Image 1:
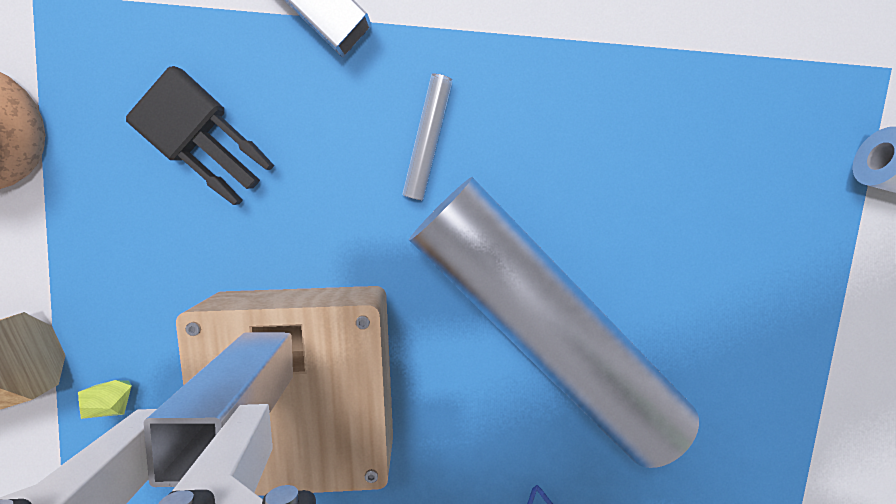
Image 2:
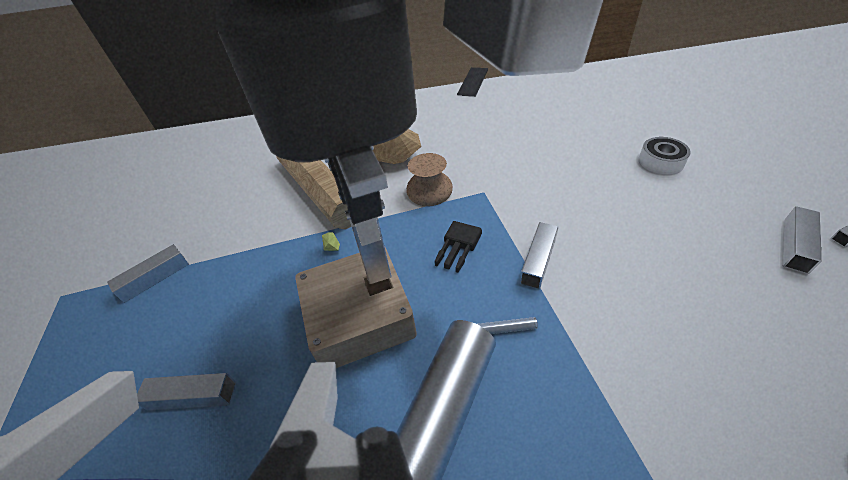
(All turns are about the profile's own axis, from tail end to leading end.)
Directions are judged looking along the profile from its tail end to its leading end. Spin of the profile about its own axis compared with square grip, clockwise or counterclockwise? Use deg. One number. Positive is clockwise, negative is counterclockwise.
2
